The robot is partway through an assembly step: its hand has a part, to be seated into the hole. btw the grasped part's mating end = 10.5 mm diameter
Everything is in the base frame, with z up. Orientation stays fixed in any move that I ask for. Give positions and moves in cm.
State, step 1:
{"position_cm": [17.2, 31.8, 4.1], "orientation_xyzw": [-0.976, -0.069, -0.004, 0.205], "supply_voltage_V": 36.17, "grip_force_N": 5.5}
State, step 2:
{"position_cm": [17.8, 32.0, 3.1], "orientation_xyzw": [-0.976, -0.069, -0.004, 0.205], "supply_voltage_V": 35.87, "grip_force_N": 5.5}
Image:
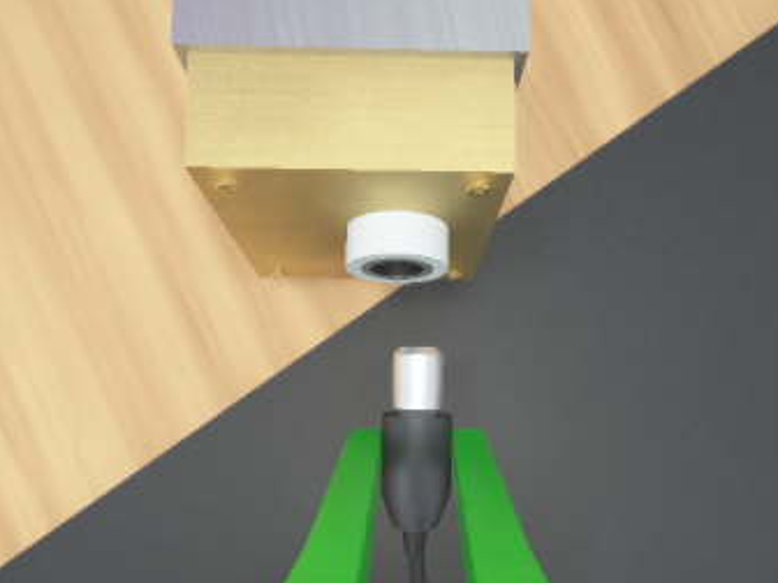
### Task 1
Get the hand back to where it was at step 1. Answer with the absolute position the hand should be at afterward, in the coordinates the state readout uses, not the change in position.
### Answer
[17.2, 31.8, 4.1]
